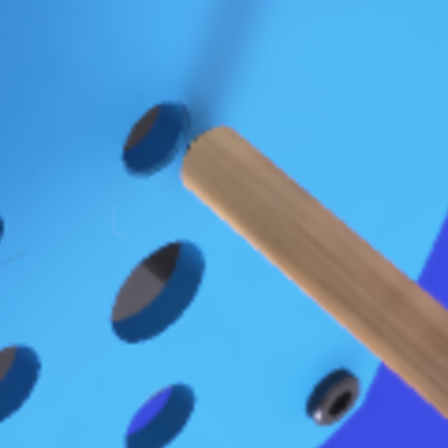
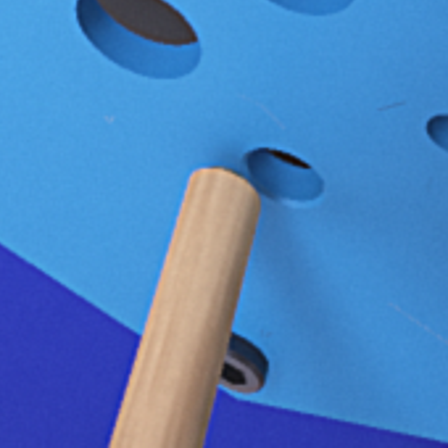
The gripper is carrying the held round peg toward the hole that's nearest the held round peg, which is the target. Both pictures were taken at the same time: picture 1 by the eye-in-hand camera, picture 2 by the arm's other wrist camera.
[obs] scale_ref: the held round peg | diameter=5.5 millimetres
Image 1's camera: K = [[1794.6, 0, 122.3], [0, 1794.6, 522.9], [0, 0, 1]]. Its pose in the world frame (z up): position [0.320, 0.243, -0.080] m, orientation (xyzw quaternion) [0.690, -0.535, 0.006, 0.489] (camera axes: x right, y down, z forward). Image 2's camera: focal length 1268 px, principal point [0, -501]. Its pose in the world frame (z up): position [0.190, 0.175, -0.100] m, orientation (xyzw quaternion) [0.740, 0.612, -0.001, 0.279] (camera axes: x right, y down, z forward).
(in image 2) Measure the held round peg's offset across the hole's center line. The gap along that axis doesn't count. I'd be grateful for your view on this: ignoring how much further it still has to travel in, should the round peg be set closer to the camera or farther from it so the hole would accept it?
closer
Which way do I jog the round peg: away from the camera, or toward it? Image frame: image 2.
toward
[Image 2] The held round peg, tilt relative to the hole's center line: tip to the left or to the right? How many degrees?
Left, 2°
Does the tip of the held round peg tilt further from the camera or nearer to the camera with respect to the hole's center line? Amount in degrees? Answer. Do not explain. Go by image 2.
Further, 2°
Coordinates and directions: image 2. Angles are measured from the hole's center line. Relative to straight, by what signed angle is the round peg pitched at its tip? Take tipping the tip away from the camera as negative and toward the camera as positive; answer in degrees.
-2°
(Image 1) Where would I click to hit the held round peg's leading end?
[203, 151]
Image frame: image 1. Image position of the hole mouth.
[156, 139]
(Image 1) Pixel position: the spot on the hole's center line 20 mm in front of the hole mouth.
[341, 289]
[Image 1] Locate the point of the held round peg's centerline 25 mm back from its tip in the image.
[428, 347]
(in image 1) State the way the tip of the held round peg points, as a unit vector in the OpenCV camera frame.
[-0.59, -0.63, 0.50]
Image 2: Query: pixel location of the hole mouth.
[283, 178]
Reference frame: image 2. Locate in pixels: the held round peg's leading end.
[227, 183]
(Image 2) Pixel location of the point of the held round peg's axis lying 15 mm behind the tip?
[172, 385]
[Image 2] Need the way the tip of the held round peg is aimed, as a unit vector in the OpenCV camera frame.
[0.39, -0.45, 0.81]
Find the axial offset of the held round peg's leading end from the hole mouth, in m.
0.0014 m
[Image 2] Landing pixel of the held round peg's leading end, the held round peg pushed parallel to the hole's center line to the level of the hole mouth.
[232, 167]
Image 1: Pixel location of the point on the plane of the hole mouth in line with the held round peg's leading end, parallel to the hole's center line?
[191, 142]
